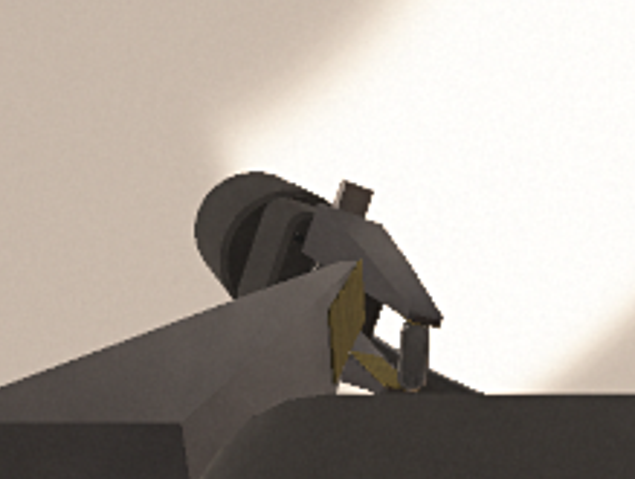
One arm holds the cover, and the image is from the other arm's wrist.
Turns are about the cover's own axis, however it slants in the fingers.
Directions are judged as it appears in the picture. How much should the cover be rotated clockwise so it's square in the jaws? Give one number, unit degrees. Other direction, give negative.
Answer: 15

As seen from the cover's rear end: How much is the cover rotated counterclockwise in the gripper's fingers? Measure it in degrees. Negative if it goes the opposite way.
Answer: -15

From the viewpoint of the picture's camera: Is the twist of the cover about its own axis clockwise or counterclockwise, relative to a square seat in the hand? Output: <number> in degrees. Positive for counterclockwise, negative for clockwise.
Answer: 15

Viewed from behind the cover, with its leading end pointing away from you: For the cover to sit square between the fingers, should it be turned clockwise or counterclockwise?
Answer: counterclockwise
